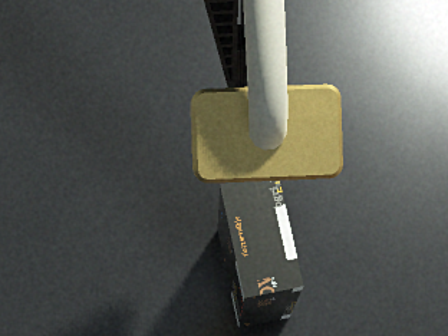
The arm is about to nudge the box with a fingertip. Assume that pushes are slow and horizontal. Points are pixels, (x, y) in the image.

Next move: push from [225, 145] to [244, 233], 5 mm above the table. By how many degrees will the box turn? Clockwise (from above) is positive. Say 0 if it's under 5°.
0
